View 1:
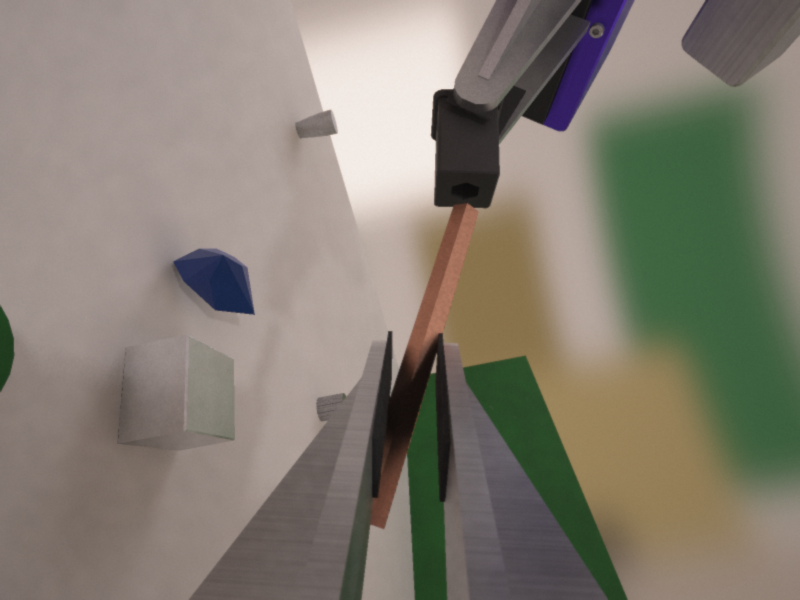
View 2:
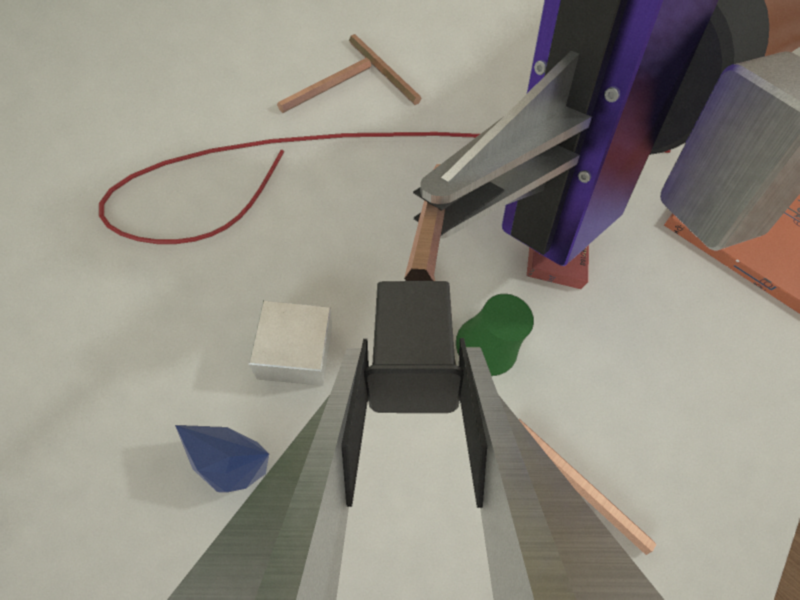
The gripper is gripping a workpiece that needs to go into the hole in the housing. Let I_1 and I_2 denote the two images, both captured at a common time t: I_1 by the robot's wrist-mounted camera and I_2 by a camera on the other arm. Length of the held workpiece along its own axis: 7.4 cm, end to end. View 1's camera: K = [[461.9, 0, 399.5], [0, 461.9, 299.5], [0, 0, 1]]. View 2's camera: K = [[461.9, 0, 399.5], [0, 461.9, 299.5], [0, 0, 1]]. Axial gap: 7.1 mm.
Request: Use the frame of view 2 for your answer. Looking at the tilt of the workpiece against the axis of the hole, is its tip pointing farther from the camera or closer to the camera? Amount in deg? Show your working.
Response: Tip at (418, 279)
30 mm back along its center line: (429, 225)
If it were straight, that would be at (417, 203)
The difference has a component of 19.8 px farther from the camera
At about 2.61 px/mm, that's 19.8 / 2.61 = 7.6 mm
Its back end leans asin(7.6 / 30) = 15° that way, so its tip points closer to the camera
Final answer: Closer, 15 deg

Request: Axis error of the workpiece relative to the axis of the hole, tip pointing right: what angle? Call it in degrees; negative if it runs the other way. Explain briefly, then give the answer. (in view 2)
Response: Tip at (418, 279)
30 mm back along its center line: (429, 225)
If it were straight, that would be at (417, 203)
The difference has a component of 12.6 px right
At about 3.36 px/mm, that's 12.6 / 3.36 = 3.8 mm
Its back end leans asin(3.8 / 30) = 7° that way, so its tip points left
Final answer: -7
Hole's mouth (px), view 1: (464, 191)
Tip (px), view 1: (465, 212)
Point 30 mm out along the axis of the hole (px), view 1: (464, 299)
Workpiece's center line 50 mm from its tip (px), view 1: (406, 398)
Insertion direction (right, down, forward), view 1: [0.05, -0.94, 0.34]
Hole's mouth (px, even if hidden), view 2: (413, 301)
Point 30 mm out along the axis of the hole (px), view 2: (412, 219)
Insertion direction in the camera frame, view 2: [-0.01, 0.77, -0.63]
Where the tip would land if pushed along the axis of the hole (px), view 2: (418, 301)
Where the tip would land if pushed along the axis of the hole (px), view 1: (465, 188)

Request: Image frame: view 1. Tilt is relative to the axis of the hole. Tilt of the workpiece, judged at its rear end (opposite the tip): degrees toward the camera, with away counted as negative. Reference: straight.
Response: 9°
